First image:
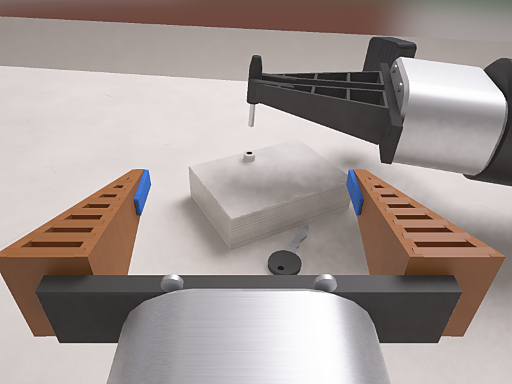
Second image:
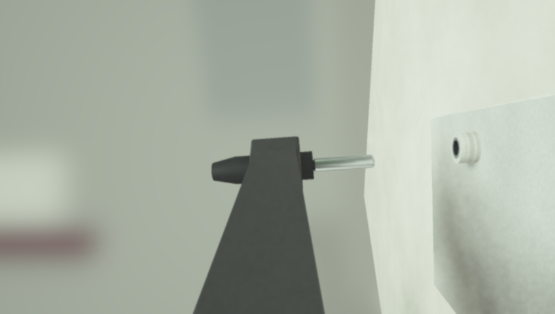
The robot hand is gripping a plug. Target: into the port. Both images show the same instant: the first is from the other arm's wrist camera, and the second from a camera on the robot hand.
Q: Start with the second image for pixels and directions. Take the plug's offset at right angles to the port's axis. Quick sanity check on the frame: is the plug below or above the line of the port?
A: Below
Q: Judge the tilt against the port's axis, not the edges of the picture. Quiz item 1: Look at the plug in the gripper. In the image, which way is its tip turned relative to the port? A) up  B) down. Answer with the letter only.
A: A
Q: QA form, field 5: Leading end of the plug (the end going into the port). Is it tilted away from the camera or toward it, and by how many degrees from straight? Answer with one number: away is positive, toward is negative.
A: 3°
